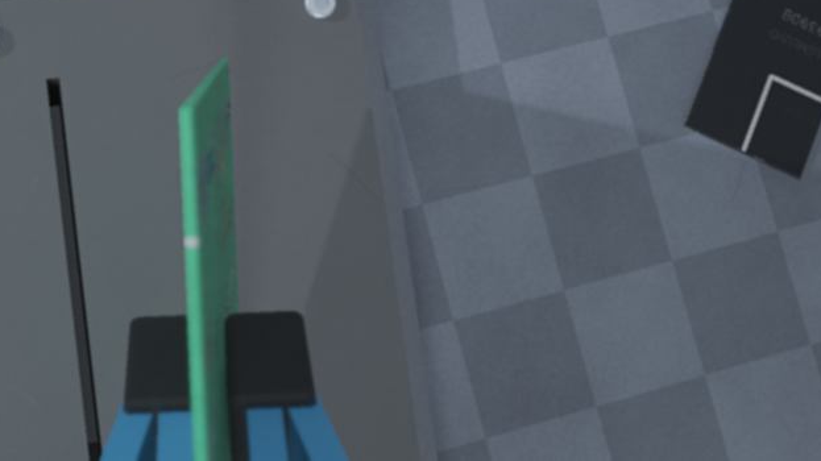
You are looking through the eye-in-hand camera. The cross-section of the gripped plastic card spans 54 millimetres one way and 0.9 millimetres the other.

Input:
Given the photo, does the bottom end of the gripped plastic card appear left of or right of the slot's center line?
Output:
Right
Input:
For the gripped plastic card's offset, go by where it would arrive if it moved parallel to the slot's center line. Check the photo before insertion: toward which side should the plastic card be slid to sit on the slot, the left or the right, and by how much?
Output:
The left, 21.0 mm
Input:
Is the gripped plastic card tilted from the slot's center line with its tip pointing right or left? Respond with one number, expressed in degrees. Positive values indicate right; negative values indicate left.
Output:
9
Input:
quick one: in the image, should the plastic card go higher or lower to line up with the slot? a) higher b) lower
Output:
b
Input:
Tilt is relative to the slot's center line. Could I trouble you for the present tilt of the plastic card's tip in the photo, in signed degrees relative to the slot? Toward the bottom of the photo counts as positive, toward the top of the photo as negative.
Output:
-11°
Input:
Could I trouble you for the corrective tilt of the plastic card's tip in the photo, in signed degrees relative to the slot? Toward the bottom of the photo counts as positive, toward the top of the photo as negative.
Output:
+11°
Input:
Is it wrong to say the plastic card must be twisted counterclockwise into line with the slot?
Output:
No
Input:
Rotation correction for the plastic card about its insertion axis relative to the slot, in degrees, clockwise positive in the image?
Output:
-4
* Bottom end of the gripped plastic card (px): (233, 259)
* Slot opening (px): (75, 275)
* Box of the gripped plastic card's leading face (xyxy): [222, 68, 244, 446]
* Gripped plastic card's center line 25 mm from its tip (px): (228, 301)
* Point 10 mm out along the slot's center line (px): (76, 276)
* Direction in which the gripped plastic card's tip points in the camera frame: [0.05, -0.07, 1.00]
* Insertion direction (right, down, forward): [-0.11, 0.11, 0.99]
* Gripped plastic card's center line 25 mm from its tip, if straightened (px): (262, 260)
